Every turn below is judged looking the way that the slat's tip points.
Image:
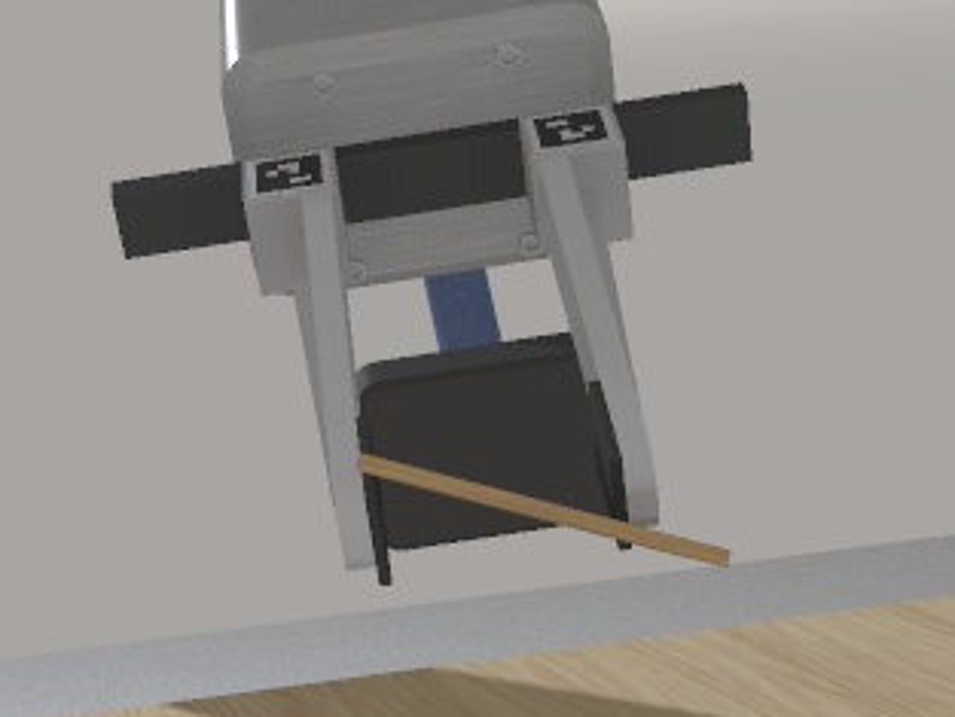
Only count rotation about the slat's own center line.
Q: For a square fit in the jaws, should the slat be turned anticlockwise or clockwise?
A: Clockwise

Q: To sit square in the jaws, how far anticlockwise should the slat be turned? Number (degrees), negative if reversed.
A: -23
